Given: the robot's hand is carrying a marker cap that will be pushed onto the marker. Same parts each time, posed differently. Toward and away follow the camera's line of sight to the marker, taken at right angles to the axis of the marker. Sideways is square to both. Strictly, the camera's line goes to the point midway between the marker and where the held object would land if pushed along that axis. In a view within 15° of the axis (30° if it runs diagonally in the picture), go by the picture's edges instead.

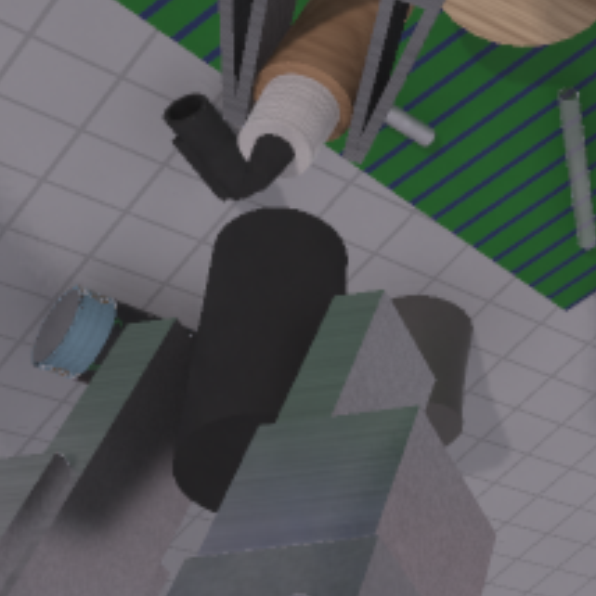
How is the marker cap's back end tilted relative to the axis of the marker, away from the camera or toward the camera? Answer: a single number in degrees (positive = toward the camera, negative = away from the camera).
11
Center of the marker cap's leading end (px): [281, 256]
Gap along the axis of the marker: 15 mm

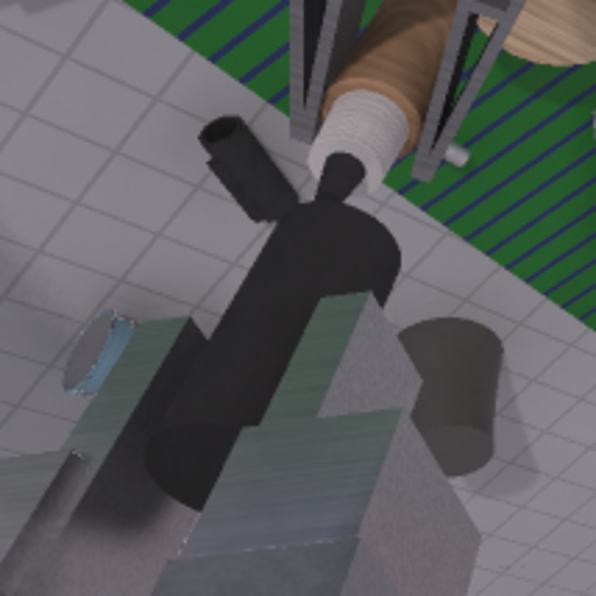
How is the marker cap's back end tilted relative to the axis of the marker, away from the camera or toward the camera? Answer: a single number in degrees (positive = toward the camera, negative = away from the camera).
0
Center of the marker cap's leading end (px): [339, 247]
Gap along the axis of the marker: 8 mm

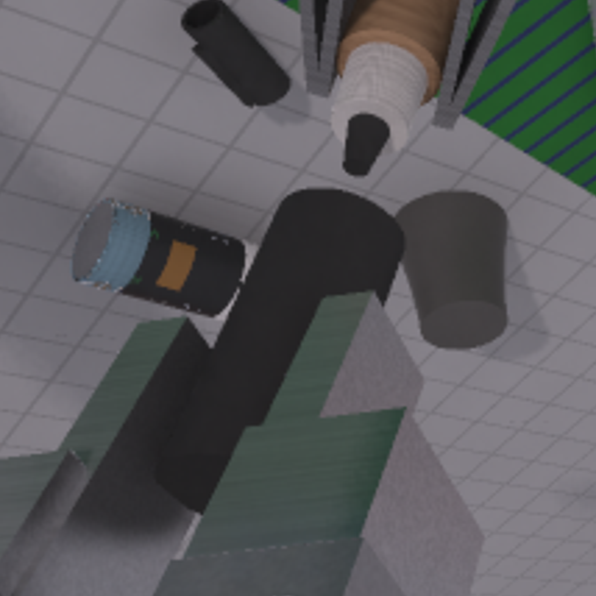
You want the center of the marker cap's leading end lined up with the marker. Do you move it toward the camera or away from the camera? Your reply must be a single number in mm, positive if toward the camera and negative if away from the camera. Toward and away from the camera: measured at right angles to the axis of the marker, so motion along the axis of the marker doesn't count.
2
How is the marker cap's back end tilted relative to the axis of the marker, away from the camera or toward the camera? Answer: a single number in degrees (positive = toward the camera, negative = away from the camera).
-3
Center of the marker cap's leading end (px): [342, 228]
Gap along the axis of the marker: 9 mm

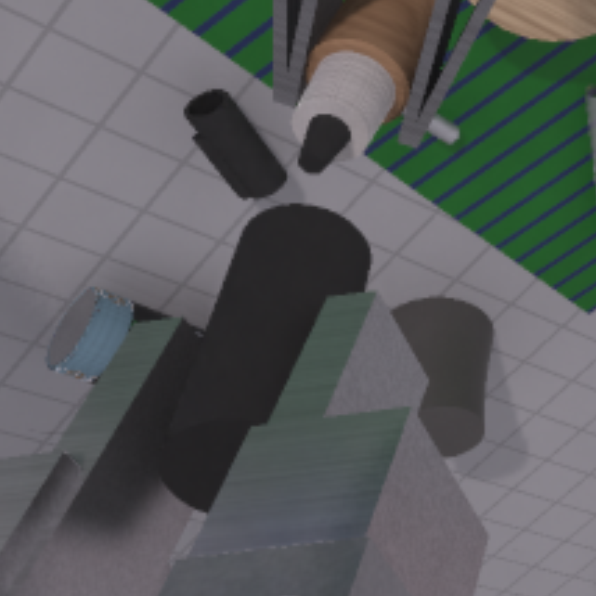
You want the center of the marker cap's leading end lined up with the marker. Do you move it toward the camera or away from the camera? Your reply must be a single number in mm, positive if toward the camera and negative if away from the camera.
7
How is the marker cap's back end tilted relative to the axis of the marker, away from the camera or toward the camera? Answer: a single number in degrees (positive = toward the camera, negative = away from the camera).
6
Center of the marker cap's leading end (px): [306, 251]
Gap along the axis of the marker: 8 mm
